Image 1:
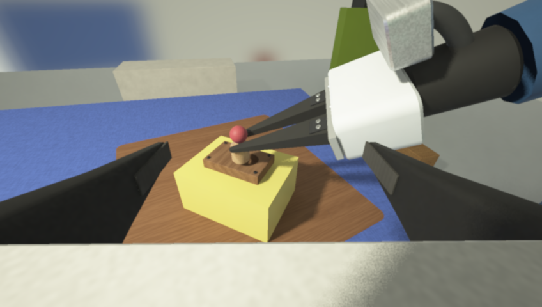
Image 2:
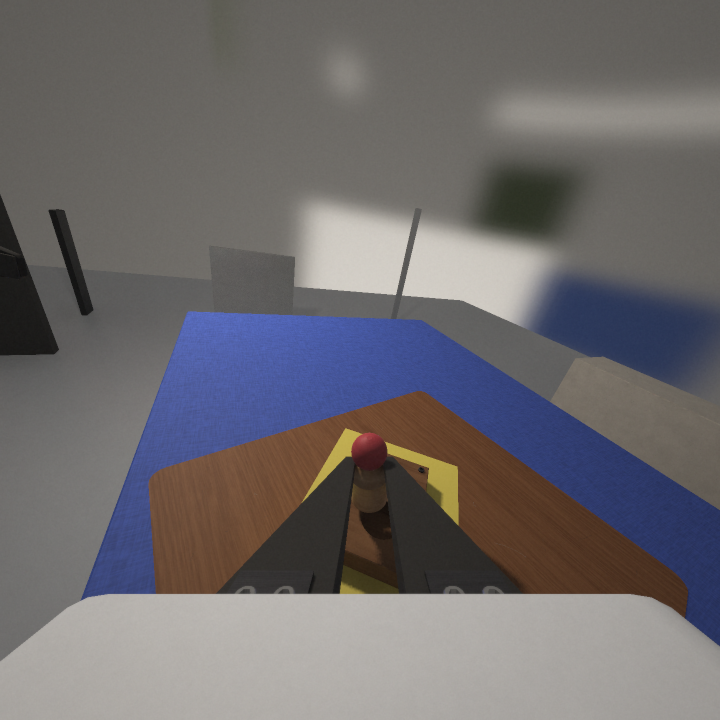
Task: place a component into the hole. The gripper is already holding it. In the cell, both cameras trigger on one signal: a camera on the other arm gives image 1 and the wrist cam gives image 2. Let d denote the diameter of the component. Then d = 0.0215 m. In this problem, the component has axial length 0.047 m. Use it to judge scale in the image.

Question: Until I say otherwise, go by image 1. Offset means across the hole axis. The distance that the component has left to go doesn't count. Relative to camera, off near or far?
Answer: Near

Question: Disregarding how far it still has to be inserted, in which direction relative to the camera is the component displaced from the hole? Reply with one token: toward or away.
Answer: toward

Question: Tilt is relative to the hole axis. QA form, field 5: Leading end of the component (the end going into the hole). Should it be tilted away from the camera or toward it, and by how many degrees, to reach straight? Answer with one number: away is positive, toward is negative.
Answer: -10°

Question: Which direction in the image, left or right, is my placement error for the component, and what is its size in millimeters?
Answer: Left, 9.4 mm

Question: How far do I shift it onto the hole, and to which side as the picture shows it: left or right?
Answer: 9.4 mm to the right
